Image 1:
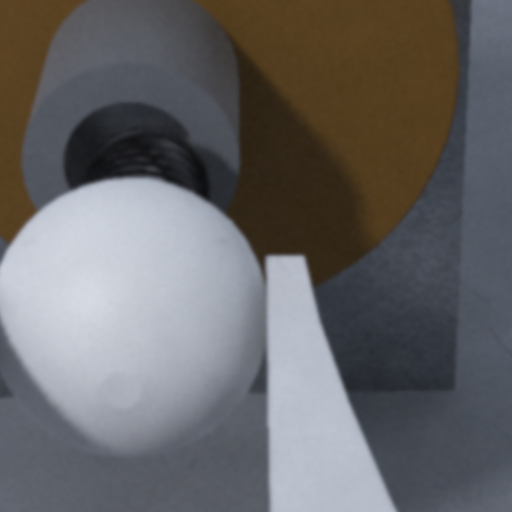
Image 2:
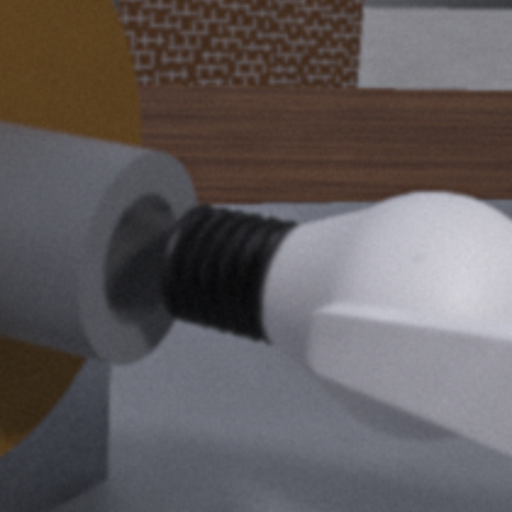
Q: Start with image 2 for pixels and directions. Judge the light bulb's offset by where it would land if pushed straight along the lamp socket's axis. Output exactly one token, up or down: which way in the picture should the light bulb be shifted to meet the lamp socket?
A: down
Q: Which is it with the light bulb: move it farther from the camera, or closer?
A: Move it closer to the camera, 2.0 mm.
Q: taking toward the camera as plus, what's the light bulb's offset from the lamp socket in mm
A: -2.0 mm
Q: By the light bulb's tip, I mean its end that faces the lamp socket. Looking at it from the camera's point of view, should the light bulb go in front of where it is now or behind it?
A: front
